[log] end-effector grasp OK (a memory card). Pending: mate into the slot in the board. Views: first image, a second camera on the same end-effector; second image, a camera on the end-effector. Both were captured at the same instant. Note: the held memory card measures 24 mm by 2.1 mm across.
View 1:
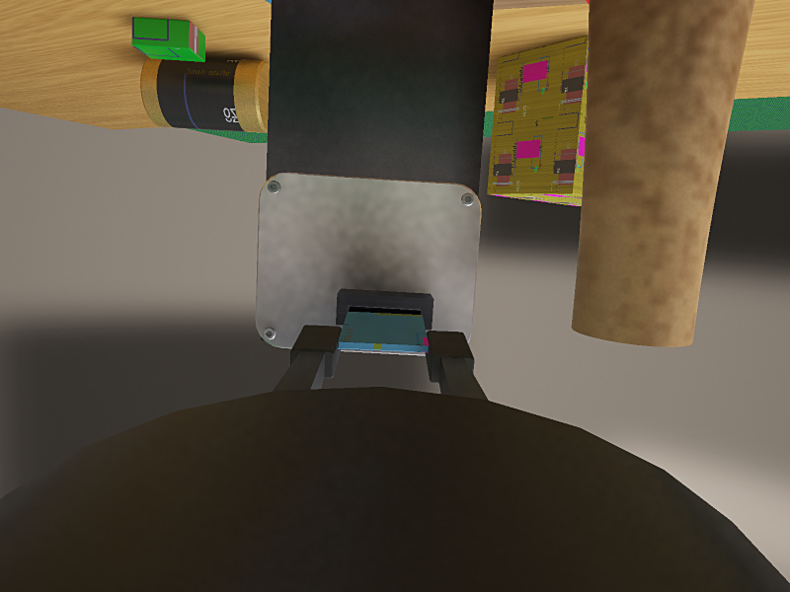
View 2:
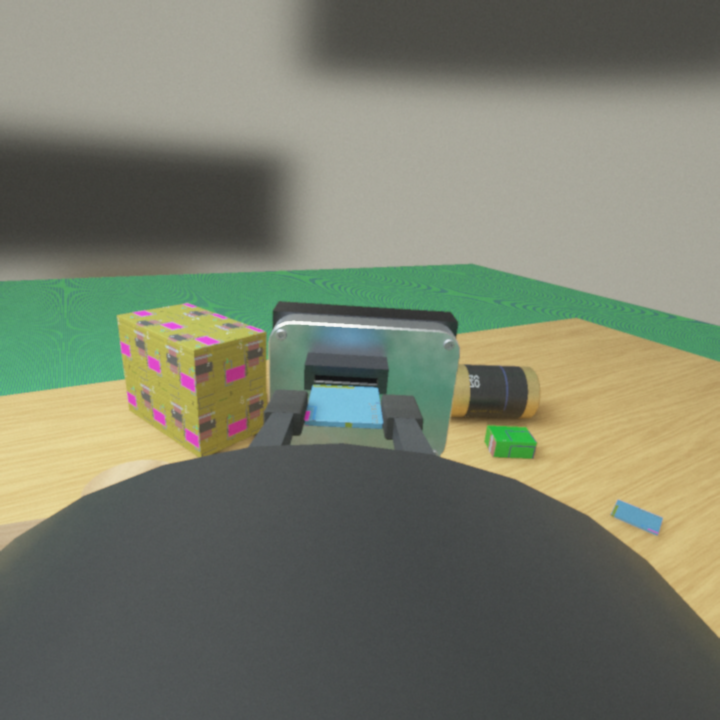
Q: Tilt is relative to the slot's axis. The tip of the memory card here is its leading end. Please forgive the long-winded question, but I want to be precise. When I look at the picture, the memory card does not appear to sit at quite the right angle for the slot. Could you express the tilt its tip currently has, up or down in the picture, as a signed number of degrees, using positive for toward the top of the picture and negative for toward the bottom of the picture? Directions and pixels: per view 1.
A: +5°

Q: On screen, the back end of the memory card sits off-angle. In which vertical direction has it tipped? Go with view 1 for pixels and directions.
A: Down

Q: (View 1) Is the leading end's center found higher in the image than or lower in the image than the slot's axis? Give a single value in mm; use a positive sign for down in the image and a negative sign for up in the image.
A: 0

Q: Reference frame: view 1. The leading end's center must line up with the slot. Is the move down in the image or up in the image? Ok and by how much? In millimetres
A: 0 mm
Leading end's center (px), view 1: (384,316)
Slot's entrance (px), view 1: (384,311)
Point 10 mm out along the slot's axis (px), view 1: (384,317)
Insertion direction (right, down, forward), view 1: [-0.03, -0.12, 0.99]
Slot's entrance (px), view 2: (346,379)
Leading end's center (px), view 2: (345,388)
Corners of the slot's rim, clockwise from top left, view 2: (314,375), (377,378), (376,384), (314,381)
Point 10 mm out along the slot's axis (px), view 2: (345,390)
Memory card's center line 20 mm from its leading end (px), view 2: (344,409)
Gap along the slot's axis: 8 mm
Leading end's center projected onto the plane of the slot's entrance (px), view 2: (345,379)
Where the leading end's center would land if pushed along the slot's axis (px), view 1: (385,311)
